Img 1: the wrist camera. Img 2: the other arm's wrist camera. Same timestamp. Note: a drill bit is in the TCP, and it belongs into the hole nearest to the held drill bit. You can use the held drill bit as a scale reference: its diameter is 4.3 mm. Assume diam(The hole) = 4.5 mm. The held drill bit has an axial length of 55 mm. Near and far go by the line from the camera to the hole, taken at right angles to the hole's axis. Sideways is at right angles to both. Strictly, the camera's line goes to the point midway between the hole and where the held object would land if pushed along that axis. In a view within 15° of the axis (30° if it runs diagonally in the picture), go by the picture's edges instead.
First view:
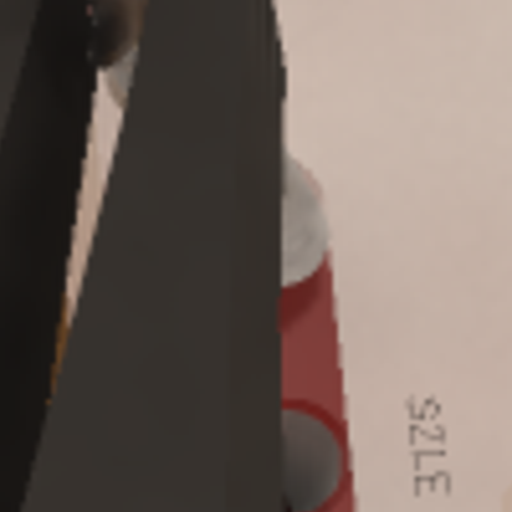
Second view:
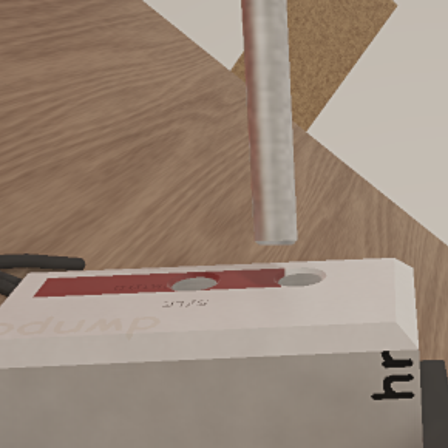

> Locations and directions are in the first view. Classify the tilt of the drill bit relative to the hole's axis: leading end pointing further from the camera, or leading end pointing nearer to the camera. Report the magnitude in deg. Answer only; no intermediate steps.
9° further

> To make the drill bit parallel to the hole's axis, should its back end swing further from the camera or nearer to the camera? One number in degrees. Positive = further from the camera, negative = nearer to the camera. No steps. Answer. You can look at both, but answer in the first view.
+9

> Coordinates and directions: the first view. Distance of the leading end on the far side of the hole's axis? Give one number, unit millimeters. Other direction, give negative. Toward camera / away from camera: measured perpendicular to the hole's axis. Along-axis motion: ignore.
-1.8
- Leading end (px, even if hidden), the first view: (279, 239)
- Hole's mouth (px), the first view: (265, 212)
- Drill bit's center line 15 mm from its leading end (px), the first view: (214, 139)
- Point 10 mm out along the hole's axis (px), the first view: (303, 148)
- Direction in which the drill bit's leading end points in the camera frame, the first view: [-0.03, 0.26, 0.97]
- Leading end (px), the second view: (276, 244)
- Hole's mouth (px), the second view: (300, 276)
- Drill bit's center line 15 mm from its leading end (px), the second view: (268, 86)
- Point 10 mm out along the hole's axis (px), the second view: (289, 179)
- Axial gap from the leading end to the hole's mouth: 3.5 mm
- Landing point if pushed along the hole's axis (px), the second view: (279, 277)
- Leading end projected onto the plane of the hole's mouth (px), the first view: (266, 259)
